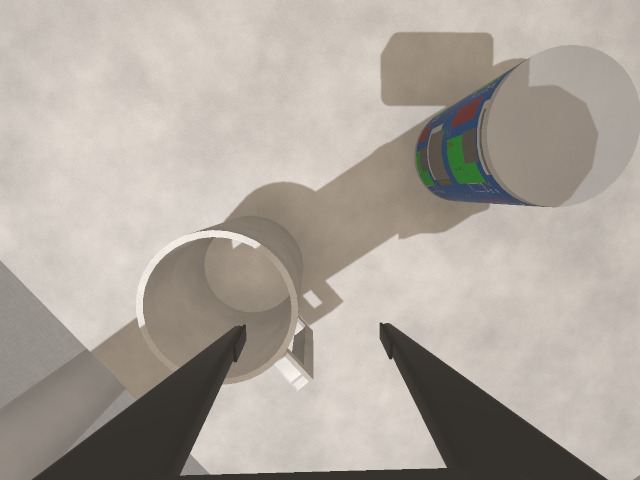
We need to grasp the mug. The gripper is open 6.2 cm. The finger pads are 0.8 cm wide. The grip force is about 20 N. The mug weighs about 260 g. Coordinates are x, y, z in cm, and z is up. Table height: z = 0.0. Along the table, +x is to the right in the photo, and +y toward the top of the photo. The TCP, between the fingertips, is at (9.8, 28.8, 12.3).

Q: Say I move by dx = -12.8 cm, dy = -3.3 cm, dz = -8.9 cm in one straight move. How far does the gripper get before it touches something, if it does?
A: About 5.1 cm

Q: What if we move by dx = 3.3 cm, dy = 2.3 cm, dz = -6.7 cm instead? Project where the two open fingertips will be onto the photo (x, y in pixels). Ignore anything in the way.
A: (315, 255) and (408, 254)

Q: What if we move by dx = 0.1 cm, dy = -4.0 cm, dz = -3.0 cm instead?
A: (260, 375) and (367, 373)

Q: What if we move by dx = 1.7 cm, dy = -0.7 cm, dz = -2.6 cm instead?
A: (287, 325) and (400, 323)

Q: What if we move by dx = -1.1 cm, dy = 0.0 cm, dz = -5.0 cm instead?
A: (244, 298) and (344, 296)
